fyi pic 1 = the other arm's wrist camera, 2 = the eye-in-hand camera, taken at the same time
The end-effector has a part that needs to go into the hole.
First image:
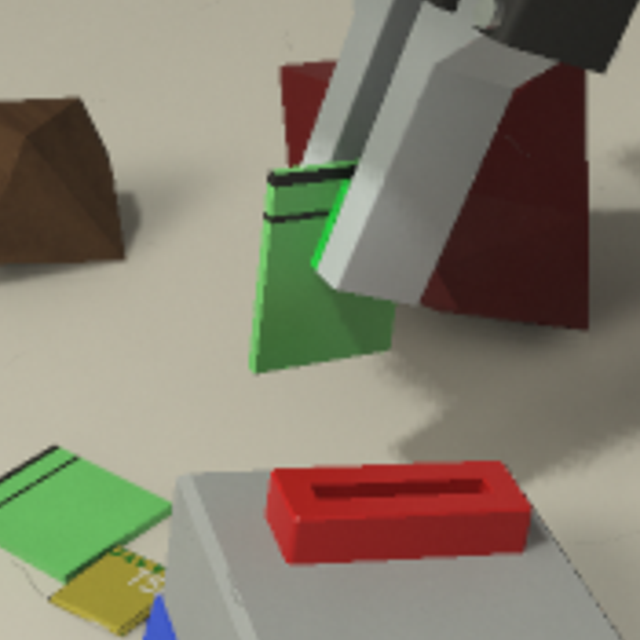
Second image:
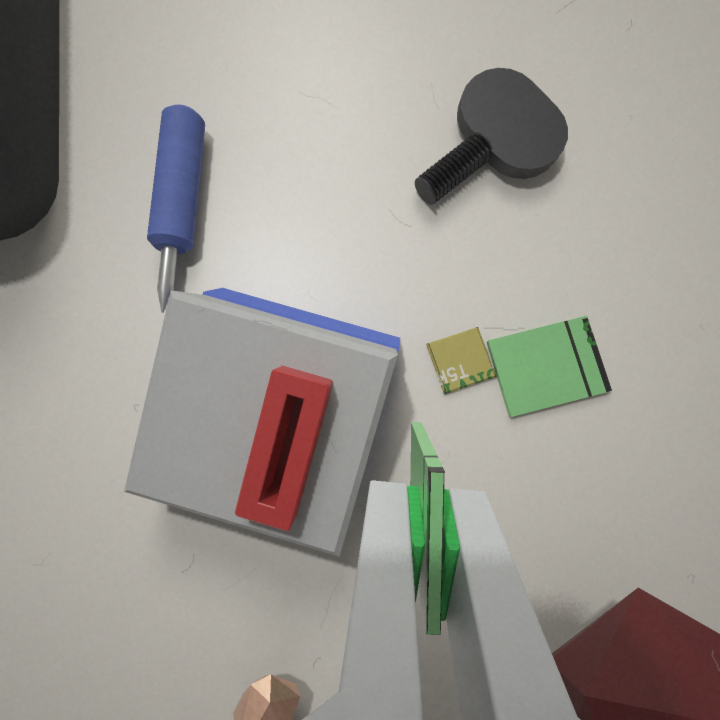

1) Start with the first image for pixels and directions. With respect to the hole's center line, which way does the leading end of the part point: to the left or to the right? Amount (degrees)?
1° right

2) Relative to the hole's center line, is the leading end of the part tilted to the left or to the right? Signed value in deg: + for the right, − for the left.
+1

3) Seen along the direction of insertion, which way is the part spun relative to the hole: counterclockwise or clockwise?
It's spun counterclockwise.

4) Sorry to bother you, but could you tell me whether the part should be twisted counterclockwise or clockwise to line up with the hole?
Clockwise

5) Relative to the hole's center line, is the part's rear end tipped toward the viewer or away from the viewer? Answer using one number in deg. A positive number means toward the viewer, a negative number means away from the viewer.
-1

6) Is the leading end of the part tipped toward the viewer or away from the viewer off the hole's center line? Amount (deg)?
1° toward

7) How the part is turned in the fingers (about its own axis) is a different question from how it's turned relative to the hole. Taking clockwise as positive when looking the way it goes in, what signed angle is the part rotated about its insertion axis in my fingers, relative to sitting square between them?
-5°

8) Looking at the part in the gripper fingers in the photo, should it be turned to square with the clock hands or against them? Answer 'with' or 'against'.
with

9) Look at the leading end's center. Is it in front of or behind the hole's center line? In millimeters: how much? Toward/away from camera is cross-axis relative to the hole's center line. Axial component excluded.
26.0 mm behind

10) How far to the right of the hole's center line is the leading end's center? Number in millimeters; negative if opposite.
-14.6

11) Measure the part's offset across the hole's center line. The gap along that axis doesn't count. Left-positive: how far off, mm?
14.6 mm

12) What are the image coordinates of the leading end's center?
[320, 360]

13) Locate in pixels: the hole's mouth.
[402, 487]

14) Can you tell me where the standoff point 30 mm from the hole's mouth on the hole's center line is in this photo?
[433, 296]

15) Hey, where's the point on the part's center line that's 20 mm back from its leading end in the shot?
[334, 239]

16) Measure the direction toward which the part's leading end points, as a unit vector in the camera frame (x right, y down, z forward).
[-0.11, 0.92, 0.37]

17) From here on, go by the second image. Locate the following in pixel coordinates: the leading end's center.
[415, 478]

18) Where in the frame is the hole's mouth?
[280, 451]

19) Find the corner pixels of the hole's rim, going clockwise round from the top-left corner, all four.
[287, 394], [303, 399], [274, 507], [258, 502]

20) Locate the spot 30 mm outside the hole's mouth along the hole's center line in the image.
[237, 506]

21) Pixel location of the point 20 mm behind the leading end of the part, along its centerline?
[425, 518]

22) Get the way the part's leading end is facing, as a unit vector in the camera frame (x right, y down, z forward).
[0.04, -0.08, 1.00]

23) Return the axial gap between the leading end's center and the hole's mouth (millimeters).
4.5

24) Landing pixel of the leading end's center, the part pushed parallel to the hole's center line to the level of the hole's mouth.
[413, 471]

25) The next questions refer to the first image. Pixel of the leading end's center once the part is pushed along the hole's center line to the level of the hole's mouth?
[316, 386]

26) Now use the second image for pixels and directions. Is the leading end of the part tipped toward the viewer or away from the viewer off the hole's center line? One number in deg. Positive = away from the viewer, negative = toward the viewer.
+1
